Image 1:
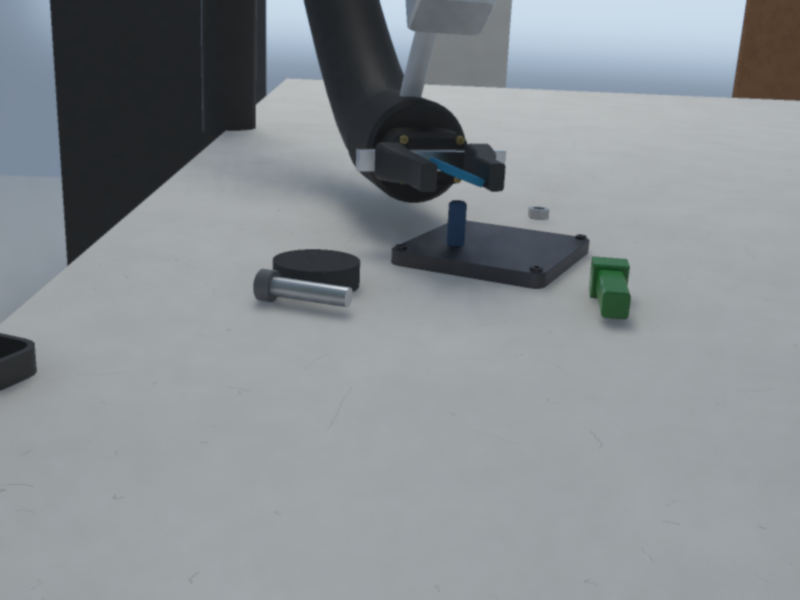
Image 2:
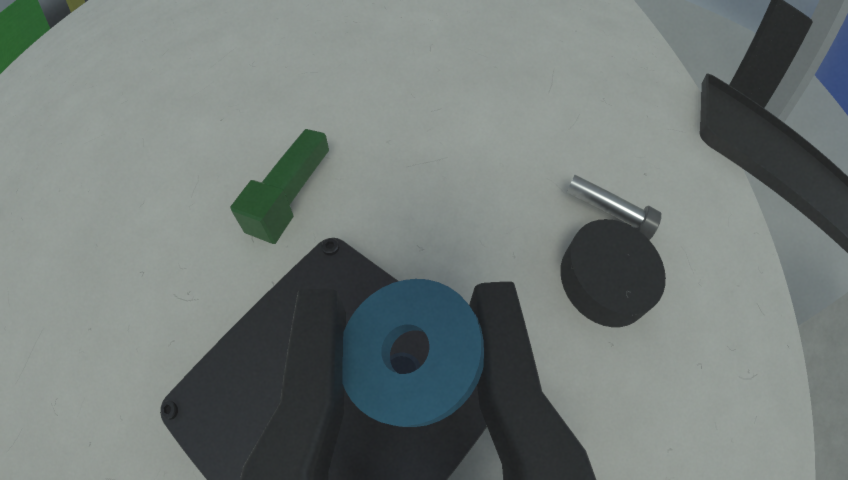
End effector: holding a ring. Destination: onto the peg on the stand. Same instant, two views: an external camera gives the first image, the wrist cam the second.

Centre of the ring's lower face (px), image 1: (454, 176)
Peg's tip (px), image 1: (458, 201)
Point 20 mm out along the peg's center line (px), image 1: (460, 164)
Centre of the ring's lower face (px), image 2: (412, 353)
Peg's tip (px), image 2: (401, 370)
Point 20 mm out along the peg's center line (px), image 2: (398, 345)
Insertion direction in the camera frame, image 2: [-0.02, 0.56, 0.83]
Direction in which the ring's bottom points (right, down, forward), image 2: [0.34, 0.50, 0.80]
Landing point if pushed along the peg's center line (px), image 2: (412, 369)
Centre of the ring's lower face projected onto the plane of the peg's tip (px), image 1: (453, 201)
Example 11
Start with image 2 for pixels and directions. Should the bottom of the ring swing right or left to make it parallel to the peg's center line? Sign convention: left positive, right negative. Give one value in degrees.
21
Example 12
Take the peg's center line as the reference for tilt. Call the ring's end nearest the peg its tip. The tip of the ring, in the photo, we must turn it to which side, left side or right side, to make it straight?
left
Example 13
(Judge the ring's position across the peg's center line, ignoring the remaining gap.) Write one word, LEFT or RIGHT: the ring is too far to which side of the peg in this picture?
RIGHT
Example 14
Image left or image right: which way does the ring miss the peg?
Image right
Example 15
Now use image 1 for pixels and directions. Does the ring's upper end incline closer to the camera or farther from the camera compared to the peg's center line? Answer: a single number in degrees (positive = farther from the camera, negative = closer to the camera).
8
